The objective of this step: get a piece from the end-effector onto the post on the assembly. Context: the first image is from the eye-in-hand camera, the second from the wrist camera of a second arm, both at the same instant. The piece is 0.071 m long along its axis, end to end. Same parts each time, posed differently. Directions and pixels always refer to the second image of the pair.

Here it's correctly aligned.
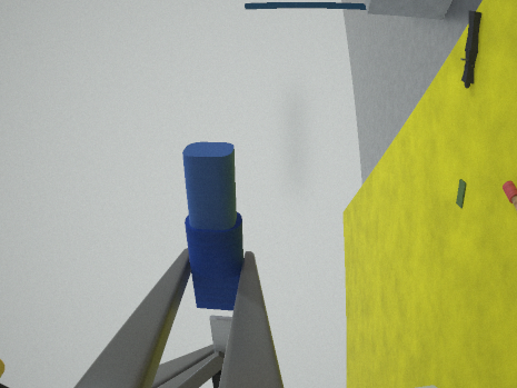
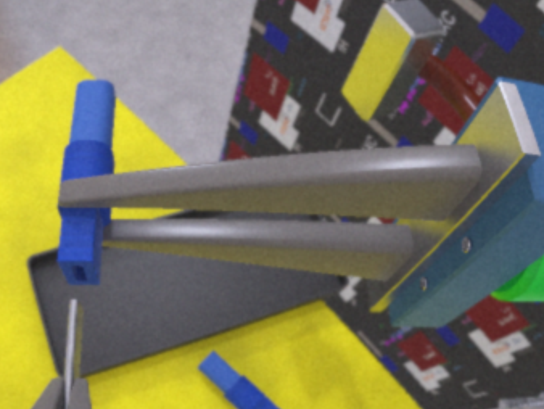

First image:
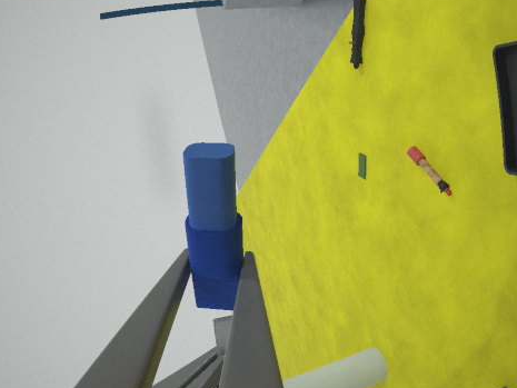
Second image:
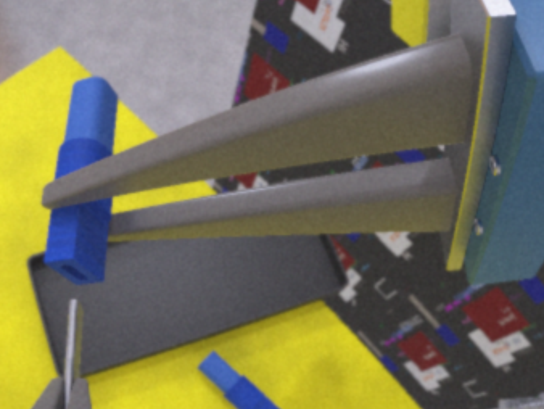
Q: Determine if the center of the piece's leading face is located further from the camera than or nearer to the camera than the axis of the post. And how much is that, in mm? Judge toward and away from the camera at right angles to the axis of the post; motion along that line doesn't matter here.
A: nearer, 1.3 mm
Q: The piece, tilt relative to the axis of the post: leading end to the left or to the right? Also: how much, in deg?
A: left, 0.8°
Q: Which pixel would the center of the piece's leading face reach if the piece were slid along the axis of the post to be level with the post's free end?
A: [72, 304]
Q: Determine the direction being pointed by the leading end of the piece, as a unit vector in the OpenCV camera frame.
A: [-0.04, 0.94, -0.35]

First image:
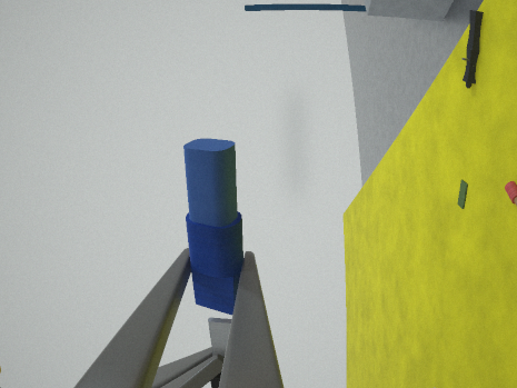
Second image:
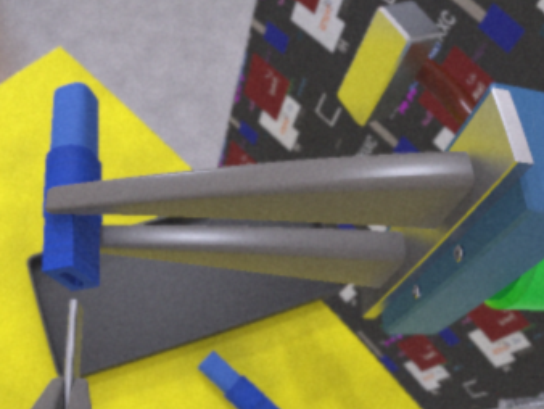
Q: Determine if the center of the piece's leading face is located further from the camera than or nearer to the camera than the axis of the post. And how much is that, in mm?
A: further, 0.4 mm
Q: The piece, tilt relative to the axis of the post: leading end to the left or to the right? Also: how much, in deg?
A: right, 4.0°
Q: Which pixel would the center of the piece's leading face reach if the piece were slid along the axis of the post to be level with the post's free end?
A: [69, 306]
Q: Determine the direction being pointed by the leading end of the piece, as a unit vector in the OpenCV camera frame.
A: [0.04, 0.94, -0.34]

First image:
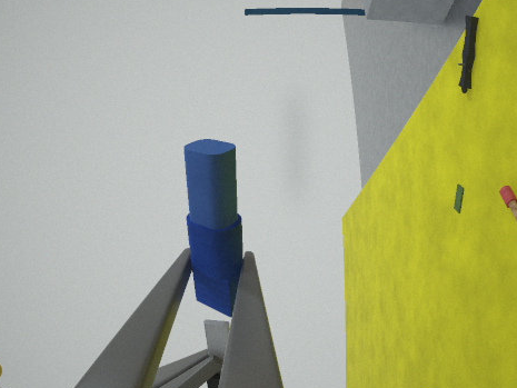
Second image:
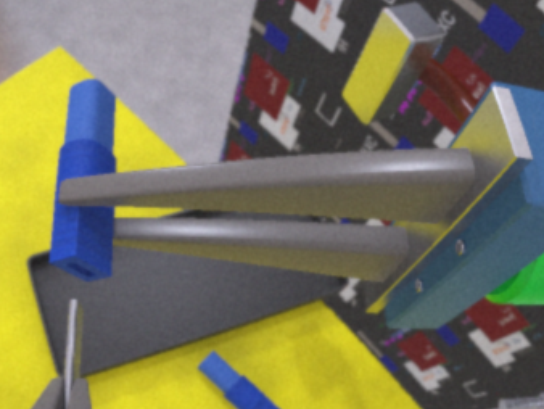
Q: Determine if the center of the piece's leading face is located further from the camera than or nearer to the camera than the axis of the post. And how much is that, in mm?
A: further, 2.8 mm
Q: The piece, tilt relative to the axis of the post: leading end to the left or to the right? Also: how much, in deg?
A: right, 1.5°
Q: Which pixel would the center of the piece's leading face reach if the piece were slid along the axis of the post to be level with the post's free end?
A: [78, 309]
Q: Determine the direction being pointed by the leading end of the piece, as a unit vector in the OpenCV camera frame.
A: [0.00, 0.94, -0.35]

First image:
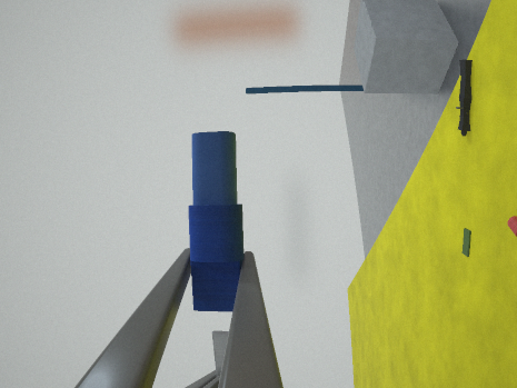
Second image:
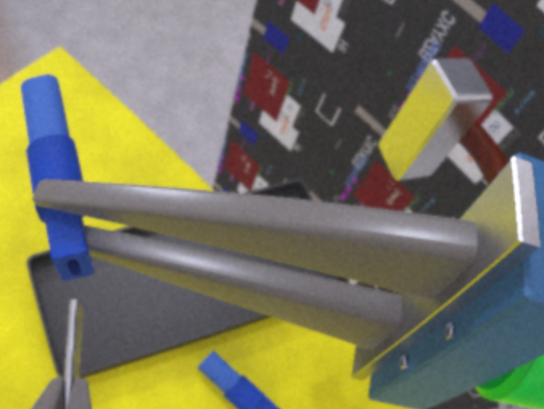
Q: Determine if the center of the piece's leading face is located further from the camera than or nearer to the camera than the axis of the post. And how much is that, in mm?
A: nearer, 1.9 mm
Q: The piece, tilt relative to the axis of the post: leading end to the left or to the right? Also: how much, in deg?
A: right, 15.1°
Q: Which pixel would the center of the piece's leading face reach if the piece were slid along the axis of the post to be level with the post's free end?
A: [71, 303]
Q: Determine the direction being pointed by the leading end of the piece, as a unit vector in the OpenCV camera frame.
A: [0.23, 0.92, -0.31]

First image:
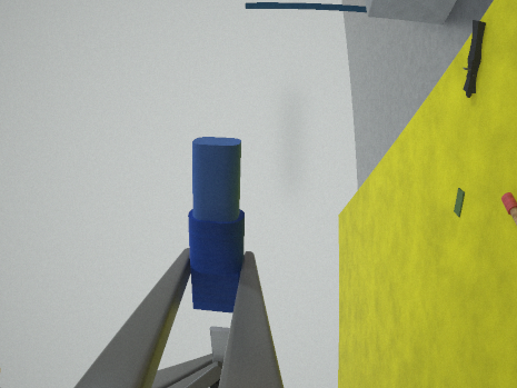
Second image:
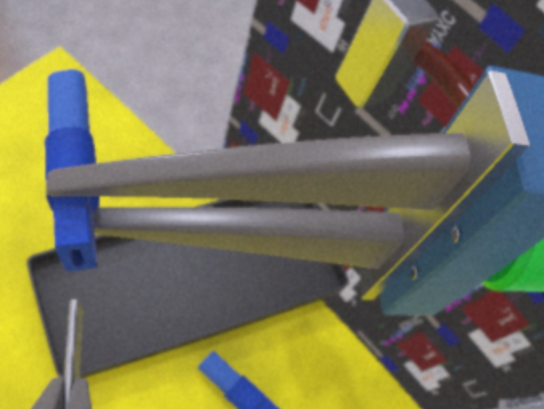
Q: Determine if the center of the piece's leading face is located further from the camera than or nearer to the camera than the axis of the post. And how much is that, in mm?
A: nearer, 1.5 mm
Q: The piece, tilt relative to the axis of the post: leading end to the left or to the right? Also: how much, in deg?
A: right, 8.1°
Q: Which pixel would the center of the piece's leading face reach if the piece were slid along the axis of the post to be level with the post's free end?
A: [73, 304]
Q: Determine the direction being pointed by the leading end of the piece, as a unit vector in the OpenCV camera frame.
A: [0.12, 0.93, -0.36]
